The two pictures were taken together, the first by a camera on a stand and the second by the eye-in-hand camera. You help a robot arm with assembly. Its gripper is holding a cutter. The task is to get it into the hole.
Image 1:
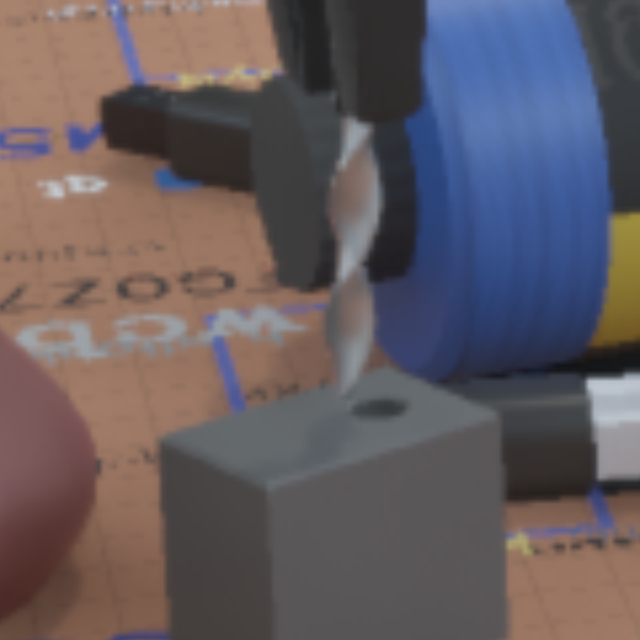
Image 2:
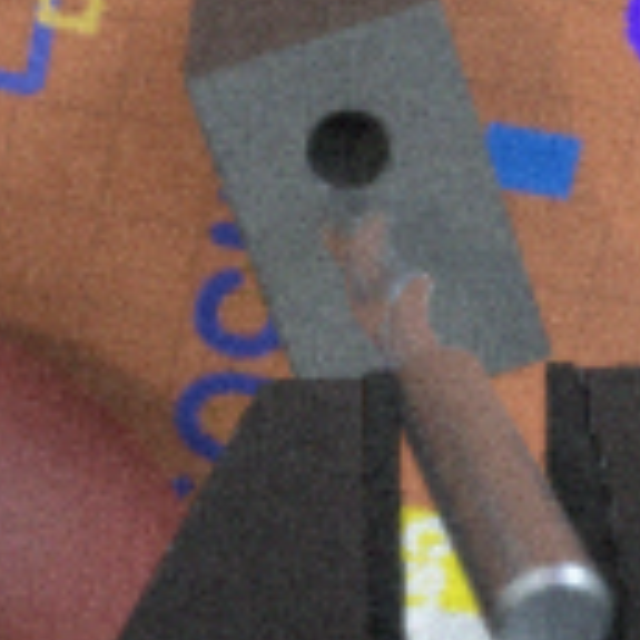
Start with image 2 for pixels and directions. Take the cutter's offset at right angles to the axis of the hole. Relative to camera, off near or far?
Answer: Far
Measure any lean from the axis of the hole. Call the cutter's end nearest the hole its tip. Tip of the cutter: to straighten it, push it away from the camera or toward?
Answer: Toward
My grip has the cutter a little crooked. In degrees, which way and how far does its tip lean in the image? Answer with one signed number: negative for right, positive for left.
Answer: 6°
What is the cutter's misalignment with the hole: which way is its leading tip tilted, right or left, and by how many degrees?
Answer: Left, 6 degrees
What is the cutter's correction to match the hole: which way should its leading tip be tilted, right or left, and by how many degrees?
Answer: Right, 6 degrees
